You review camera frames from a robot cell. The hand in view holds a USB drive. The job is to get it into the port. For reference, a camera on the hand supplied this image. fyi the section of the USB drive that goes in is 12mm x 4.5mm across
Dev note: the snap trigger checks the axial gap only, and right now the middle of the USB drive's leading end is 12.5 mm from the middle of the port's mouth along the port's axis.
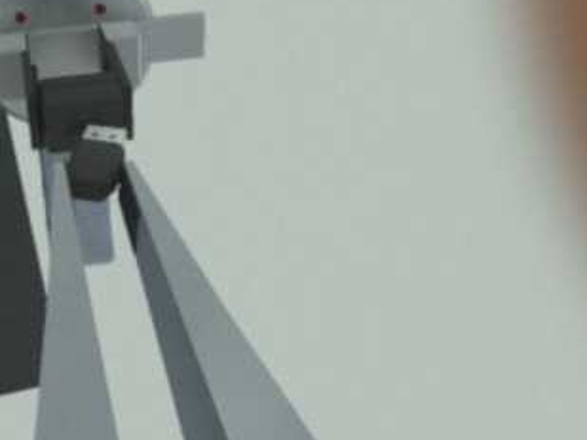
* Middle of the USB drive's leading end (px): [106, 133]
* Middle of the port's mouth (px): [84, 126]
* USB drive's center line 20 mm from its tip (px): [95, 166]
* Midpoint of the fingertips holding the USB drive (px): [91, 179]
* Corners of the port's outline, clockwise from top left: [65, 121], [103, 117], [104, 130], [66, 134]
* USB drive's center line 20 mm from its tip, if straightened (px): [117, 166]
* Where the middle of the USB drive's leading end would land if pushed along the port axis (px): [101, 115]
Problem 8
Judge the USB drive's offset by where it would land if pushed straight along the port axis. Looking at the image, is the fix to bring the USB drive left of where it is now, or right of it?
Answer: The fix is to bring it left.
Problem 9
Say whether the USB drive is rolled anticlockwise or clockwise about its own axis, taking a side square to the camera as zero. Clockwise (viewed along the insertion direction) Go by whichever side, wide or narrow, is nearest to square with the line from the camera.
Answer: Anticlockwise
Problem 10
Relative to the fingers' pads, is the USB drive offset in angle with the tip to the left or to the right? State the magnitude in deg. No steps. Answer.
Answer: 18° right
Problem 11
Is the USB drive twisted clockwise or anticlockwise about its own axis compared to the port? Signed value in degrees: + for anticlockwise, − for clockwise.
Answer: -5
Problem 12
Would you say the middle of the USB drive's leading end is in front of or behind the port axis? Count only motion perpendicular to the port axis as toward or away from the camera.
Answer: In front
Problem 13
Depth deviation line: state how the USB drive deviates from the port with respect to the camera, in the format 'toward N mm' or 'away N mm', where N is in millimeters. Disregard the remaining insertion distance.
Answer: toward 2.2 mm
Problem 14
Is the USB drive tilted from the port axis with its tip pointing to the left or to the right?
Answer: Right
